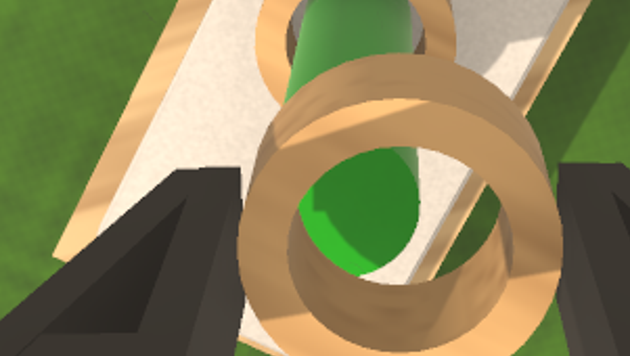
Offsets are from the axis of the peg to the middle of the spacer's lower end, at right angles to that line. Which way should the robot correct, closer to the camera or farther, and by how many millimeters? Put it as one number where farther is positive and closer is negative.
+3.8 mm
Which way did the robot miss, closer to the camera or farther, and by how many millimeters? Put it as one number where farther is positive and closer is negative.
-3.8 mm
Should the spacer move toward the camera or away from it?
away
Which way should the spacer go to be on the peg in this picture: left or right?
left
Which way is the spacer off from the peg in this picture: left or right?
right
